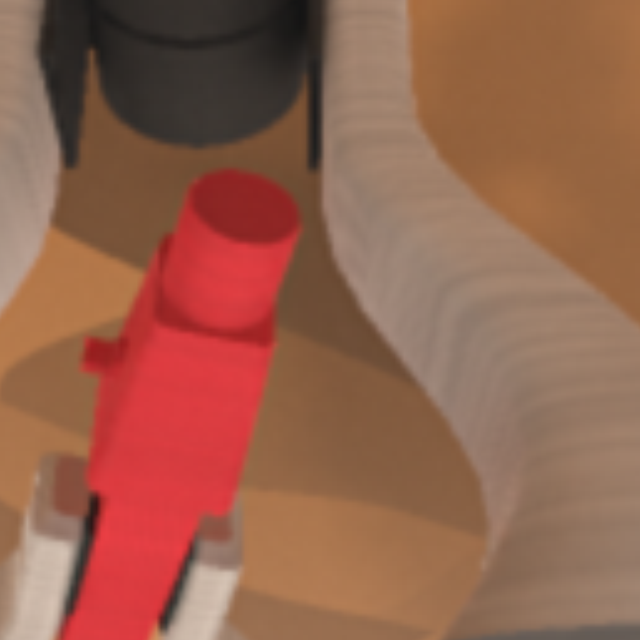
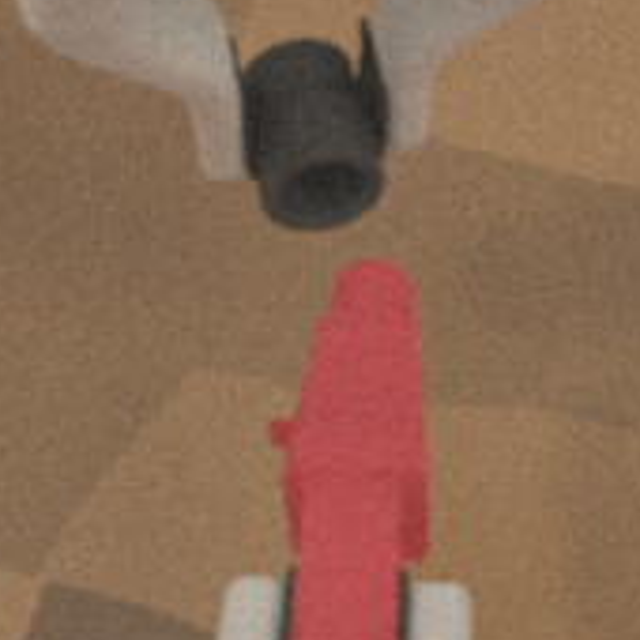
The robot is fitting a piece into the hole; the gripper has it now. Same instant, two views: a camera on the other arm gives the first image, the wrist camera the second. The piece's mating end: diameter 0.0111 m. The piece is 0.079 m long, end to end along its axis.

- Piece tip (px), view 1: (245, 206)
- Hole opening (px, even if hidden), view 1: (202, 69)
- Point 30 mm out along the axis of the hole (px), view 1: (216, 267)
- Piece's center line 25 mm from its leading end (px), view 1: (186, 378)
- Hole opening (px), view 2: (324, 194)
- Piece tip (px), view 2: (374, 288)
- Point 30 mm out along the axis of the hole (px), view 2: (369, 378)
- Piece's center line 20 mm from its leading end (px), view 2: (364, 406)
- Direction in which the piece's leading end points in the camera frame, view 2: [0.01, -0.79, 0.61]
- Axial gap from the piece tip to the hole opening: 0.018 m
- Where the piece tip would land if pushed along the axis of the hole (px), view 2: (346, 185)
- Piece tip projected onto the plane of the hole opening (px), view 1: (239, 81)
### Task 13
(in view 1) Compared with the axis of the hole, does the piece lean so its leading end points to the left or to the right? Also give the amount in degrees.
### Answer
Right, 16°
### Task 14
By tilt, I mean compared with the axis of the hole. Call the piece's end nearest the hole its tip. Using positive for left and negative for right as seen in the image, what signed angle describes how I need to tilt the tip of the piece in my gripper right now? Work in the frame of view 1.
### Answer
16°
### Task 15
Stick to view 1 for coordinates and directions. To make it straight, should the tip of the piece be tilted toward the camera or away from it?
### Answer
The tip should be tilted 12° toward the camera.
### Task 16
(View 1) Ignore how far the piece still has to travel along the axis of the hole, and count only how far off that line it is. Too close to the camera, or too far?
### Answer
Too close.
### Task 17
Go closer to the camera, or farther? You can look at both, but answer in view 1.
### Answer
Farther.
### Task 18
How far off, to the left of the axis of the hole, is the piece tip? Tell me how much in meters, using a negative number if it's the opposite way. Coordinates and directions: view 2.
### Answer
-0.003
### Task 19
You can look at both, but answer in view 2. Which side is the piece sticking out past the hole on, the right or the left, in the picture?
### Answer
right
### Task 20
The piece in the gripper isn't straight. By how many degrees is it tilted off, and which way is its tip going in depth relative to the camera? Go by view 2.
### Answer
15°, tip away from the camera
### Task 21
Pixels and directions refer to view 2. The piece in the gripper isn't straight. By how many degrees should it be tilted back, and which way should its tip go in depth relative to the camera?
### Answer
15°, tip toward the camera
